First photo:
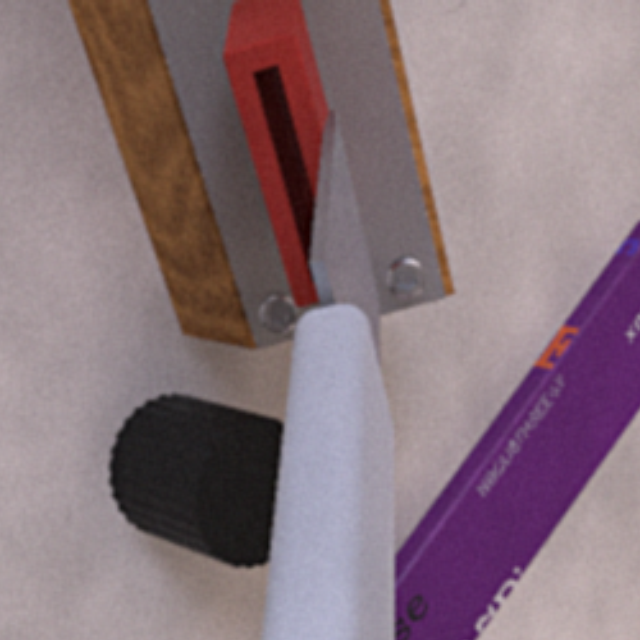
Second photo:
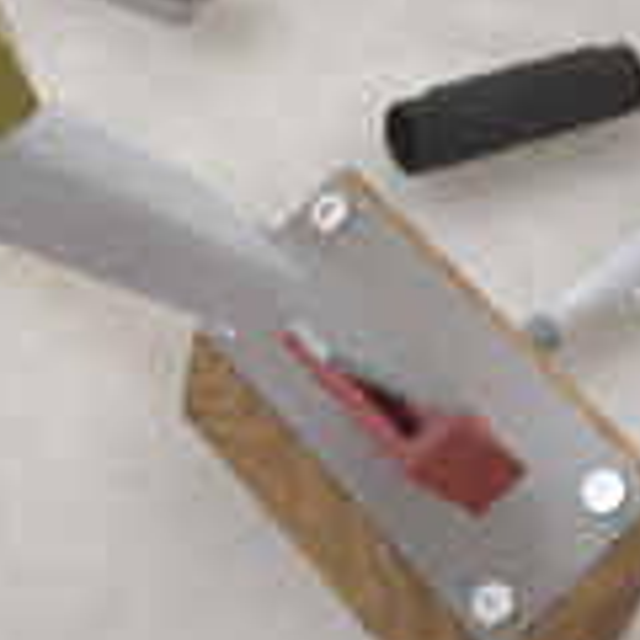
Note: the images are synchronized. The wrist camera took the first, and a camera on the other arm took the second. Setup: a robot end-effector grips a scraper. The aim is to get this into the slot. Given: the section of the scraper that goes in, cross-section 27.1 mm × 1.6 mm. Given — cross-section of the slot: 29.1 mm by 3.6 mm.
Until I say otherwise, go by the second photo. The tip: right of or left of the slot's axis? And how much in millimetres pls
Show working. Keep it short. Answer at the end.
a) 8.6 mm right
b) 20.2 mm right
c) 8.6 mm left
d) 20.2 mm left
Tip at [403, 341], slot at [347, 358]
Gap along the axis ≈ 2.3 mm
Pushed straight in, it lands at [409, 346]
Its miss has a component of 62.7 px right
Scale that way ≈ 7.27 px/mm
Offset = 62.7 / 7.27 = 8.6 mm
Answer: a
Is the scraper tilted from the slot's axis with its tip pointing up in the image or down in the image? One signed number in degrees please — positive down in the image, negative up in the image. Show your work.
Tip at [403, 341]
50 mm back along its center line: [239, 264]
If it were straight, that would be at [242, 223]
The difference has a component of 39.7 px down in the image
At about 9.08 px/mm, that's 39.7 / 9.08 = 4.4 mm
Its back end leans asin(4.4 / 50) = 5° that way, so its tip points up in the image
Answer: -5
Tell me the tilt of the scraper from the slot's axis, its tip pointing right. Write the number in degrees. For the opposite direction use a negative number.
1
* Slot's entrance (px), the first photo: [295, 178]
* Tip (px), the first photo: [354, 205]
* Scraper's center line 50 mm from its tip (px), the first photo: [345, 381]
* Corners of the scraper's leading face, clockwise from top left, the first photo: [329, 110], [335, 108], [377, 294], [372, 295]
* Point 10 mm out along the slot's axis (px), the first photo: [295, 201]
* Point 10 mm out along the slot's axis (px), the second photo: [319, 339]
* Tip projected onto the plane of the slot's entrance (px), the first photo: [353, 200]
